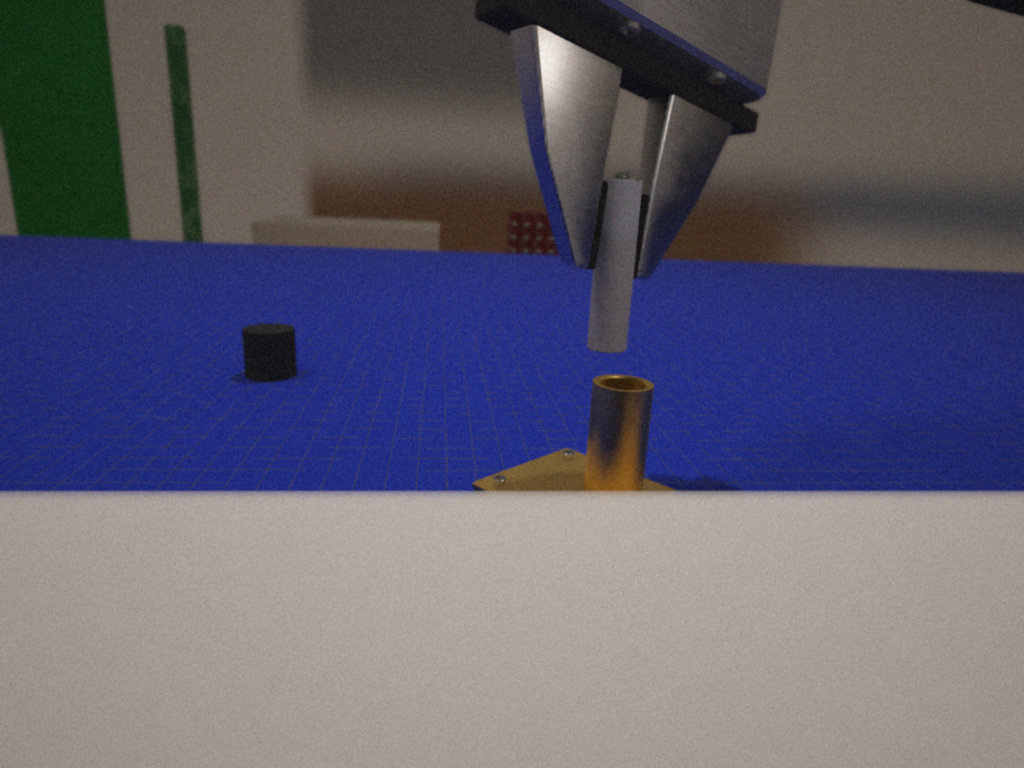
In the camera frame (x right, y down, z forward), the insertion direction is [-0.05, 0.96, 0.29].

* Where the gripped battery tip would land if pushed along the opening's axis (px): (604, 376)

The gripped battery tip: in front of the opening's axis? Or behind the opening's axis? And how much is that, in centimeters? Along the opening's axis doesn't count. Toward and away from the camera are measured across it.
0.47 cm behind

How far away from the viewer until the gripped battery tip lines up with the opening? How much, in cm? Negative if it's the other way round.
-0.47
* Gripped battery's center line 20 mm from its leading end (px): (613, 274)
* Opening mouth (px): (623, 382)
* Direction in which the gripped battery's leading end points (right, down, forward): [-0.05, 0.96, 0.29]
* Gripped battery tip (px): (606, 348)
